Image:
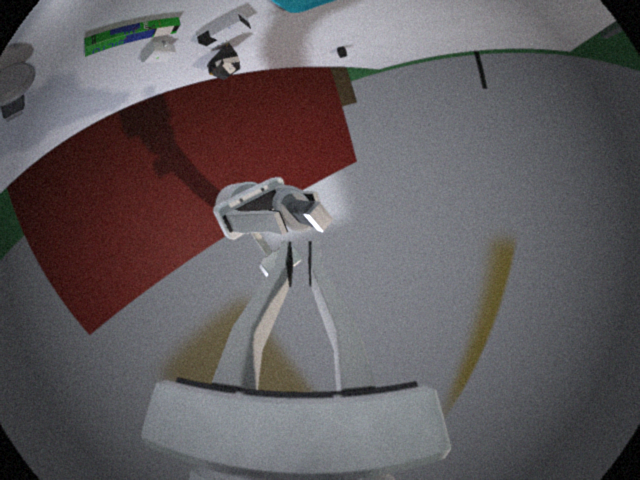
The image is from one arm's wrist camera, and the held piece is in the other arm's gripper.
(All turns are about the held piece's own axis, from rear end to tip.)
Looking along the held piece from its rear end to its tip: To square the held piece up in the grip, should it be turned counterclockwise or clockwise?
counterclockwise
